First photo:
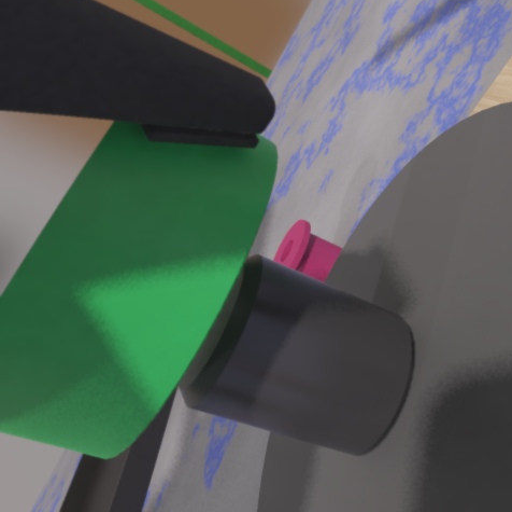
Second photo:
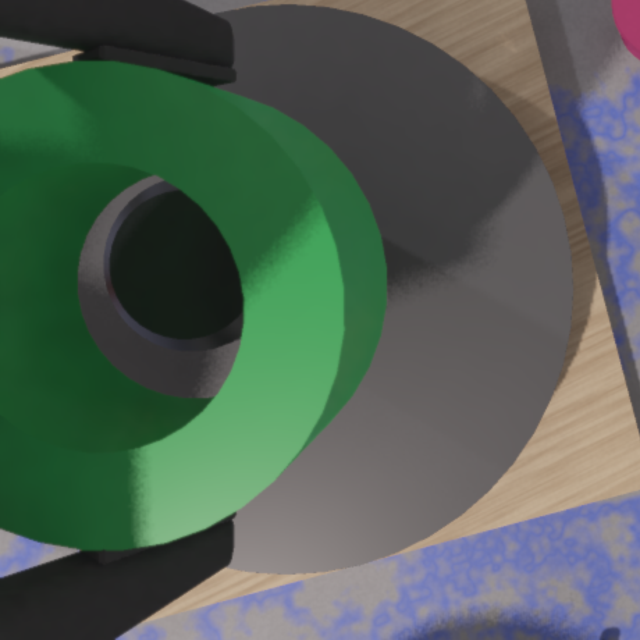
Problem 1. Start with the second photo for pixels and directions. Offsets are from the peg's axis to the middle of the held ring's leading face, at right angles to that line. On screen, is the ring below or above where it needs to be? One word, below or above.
below
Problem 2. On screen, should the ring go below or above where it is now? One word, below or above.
above
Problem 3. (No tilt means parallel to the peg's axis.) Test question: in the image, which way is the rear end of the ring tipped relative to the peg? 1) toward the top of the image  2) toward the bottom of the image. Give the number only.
2
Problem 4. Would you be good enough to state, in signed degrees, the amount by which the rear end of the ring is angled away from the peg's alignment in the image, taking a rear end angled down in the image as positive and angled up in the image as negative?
+2°
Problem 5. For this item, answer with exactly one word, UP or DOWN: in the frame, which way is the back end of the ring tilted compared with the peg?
DOWN
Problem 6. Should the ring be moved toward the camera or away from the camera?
away from the camera
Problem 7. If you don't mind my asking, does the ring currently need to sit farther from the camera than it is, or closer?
farther
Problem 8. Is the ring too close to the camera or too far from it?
Too close
